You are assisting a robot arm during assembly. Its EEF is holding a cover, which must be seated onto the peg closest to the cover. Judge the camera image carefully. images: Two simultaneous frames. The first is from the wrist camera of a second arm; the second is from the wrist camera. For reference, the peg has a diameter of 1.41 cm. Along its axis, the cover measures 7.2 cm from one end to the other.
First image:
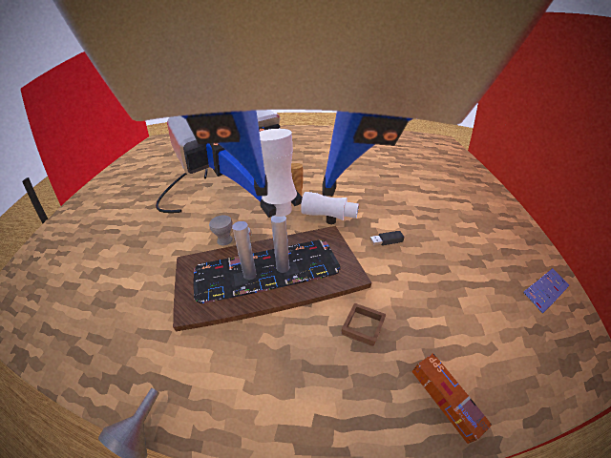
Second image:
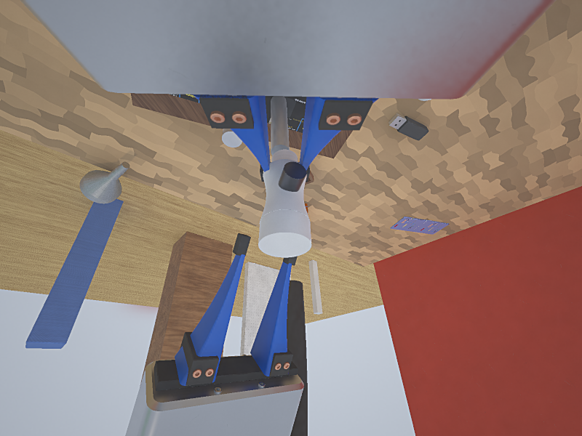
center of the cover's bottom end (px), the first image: (281, 210)
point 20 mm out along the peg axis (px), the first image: (276, 199)
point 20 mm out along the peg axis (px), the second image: (281, 171)
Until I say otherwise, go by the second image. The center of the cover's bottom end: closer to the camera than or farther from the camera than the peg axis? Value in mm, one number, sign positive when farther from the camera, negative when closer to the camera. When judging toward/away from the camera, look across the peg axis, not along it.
1
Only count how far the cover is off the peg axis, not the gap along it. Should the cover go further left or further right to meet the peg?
left
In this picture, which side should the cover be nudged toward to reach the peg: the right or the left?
It should be nudged toward the left.
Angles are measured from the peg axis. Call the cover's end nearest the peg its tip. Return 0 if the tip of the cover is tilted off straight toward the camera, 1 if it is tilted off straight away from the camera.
1
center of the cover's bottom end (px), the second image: (284, 159)
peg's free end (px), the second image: (280, 152)
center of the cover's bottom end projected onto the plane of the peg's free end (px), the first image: (281, 217)
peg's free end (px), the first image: (278, 218)
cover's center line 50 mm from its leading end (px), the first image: (275, 160)
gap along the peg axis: 7 mm
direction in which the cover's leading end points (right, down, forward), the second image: [-0.02, -0.82, 0.57]
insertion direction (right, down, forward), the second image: [-0.05, -0.84, 0.54]
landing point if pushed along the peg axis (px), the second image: (284, 152)
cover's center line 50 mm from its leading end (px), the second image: (284, 214)
